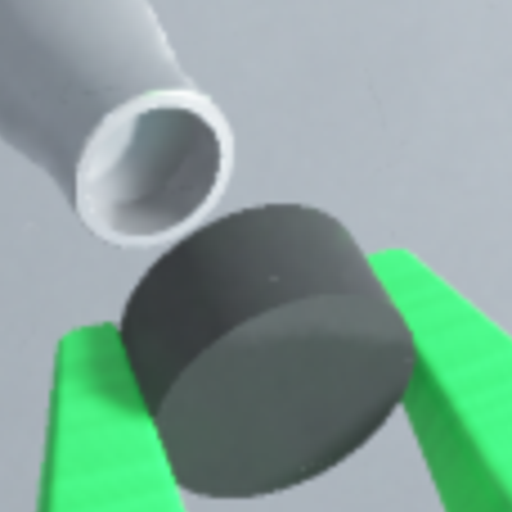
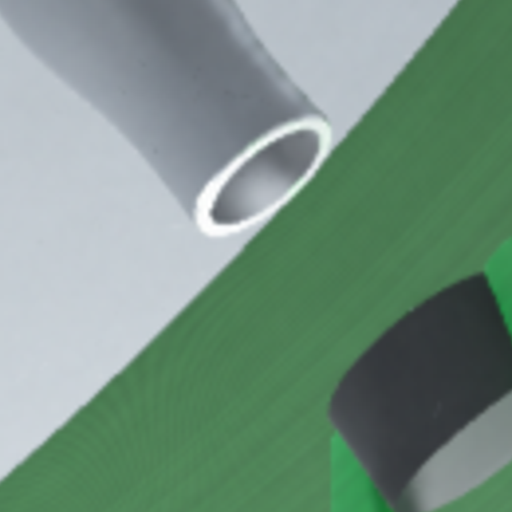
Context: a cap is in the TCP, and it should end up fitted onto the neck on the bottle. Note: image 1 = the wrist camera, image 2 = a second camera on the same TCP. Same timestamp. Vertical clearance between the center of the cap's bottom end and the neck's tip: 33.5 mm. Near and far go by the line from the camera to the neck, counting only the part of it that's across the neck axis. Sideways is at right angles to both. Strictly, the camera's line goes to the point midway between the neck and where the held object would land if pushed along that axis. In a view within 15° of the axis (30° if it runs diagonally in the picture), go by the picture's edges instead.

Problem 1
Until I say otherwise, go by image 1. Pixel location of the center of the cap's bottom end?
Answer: (241, 307)

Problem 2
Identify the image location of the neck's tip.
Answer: (155, 172)

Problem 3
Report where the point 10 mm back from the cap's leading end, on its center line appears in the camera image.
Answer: (270, 367)

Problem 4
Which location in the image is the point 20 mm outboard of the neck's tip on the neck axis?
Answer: (212, 245)

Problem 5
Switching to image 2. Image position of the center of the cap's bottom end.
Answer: (422, 351)

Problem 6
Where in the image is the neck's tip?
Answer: (266, 178)

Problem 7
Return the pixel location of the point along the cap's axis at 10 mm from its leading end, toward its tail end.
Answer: (468, 408)

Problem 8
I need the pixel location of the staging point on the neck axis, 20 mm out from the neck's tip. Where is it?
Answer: (353, 284)

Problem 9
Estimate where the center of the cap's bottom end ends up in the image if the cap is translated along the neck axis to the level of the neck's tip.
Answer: (272, 169)

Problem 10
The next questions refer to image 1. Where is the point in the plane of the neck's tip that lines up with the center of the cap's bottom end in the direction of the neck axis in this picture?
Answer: (141, 177)

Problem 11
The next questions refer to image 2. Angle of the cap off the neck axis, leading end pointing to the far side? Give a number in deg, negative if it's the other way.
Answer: +8.5

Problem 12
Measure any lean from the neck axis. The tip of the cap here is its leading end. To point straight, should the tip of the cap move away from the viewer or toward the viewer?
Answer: toward

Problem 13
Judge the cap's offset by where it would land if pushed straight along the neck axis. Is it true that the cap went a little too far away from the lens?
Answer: No

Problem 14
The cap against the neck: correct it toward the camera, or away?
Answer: away

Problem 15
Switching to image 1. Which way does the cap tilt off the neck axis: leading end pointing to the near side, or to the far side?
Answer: Near side

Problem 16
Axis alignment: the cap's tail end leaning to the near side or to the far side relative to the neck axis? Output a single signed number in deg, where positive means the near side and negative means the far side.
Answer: -3.8
